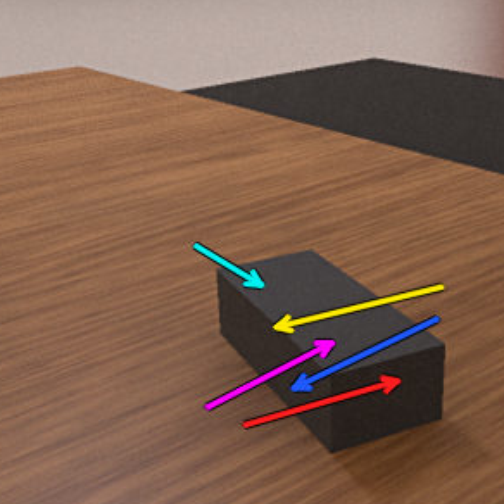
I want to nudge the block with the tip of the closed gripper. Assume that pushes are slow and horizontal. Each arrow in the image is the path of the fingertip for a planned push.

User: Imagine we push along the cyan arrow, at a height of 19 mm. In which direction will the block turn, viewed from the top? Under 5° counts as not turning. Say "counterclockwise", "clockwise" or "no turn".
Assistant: no turn
